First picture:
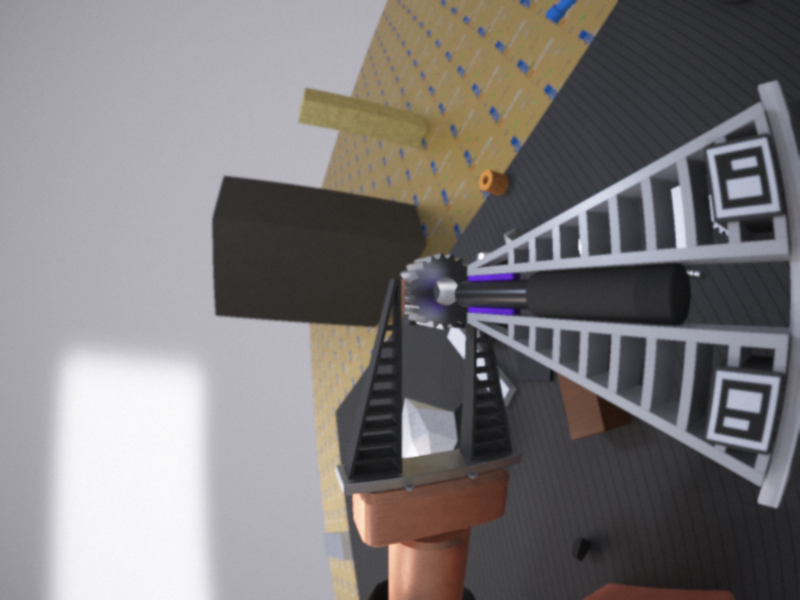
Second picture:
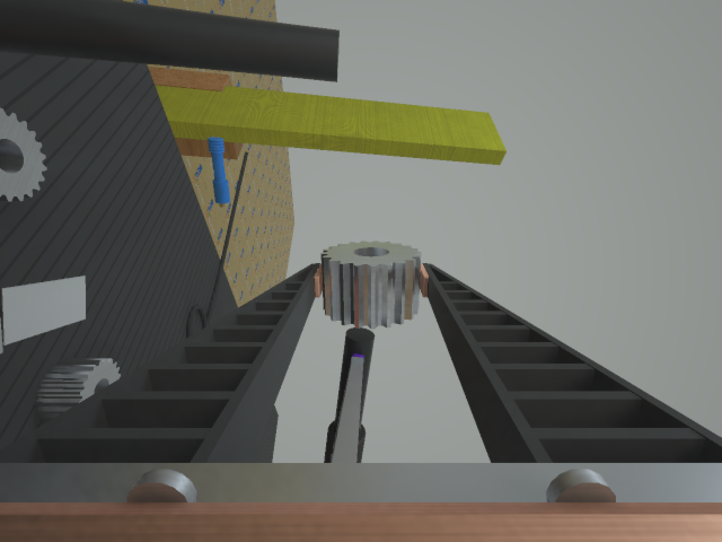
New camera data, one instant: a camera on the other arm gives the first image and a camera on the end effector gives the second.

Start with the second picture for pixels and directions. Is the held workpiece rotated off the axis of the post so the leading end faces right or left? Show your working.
Leading end at (371, 307)
20 mm back along its center line: (371, 253)
If it were straight, that would be at (378, 254)
The difference has a component of 7.7 px left
At about 2.89 px/mm, that's 7.7 / 2.89 = 2.7 mm
Its tail end leans asin(2.7 / 20) = 8° that way, so its leading end points right
So: right
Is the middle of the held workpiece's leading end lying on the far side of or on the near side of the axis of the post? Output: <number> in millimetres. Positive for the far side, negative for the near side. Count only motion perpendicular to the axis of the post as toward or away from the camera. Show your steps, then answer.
The second picture: leading end at (371, 307), post at (360, 334)
The first picture: leading end at (446, 291), post at (464, 294)
Let g be the gap along the axis, d the offset away from the second picture's camera, and s the offset to the right in the second picture
s ≈ 2.5 mm
In the second picture it looks 10.1 mm out along the axis: 0.88 g + 0.47 d - 0.01 s = 10.1
In the first picture it looks -1.3 mm across the axis (down is positive): -1.0 d + 0.05 s = -1.3
Solving: g = 10.7 mm, d = 1.4 mm
So: +1.4
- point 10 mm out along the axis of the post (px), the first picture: (451, 294)
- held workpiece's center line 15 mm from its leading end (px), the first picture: (432, 291)
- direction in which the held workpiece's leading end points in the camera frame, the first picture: [0.30, 0.00, -0.96]
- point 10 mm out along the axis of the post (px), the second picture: (363, 309)
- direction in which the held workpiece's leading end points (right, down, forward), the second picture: [0.00, 0.96, 0.30]
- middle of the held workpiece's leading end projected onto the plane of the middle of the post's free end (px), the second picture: (367, 333)
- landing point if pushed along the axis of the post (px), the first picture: (460, 291)
